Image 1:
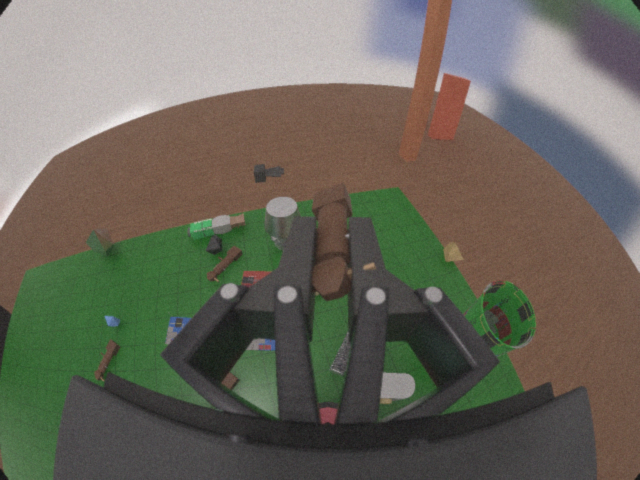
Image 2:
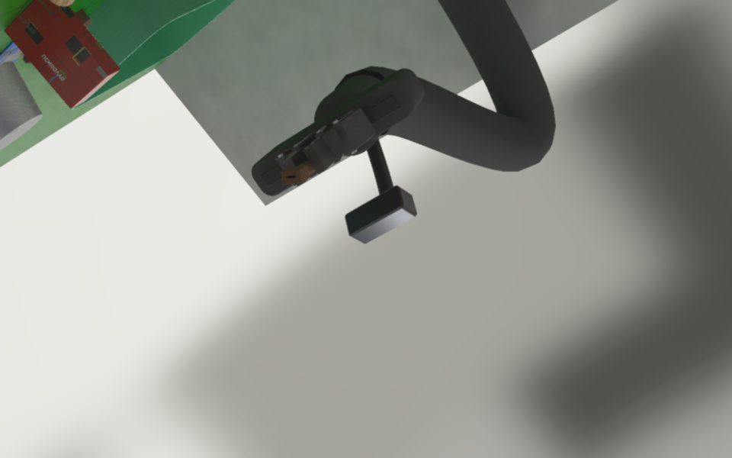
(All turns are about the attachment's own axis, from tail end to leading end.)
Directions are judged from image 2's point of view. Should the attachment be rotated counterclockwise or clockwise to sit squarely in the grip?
counterclockwise
